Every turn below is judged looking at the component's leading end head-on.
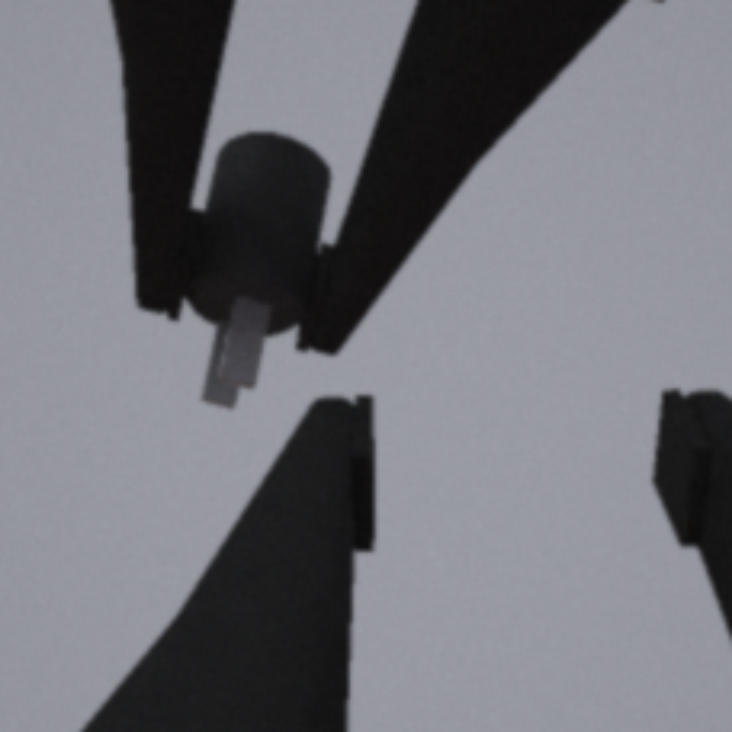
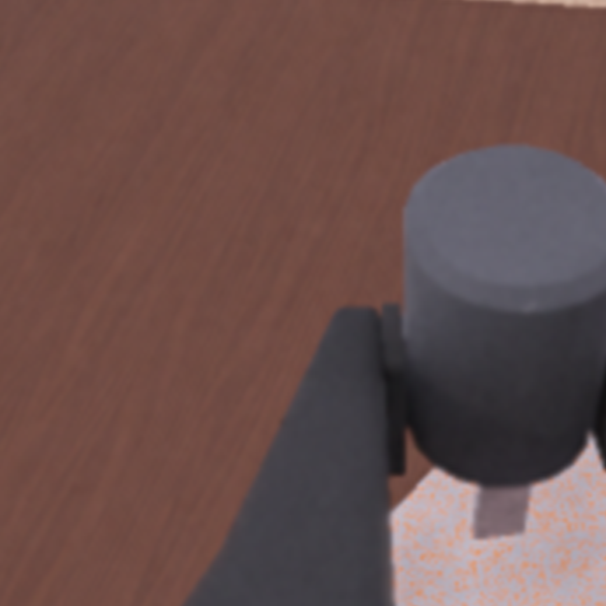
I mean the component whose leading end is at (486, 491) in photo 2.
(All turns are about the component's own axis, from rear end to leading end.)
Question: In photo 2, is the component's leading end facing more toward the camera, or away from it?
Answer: away

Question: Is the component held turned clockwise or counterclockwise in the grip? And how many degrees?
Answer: 8° clockwise

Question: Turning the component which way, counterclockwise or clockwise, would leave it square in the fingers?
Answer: counterclockwise
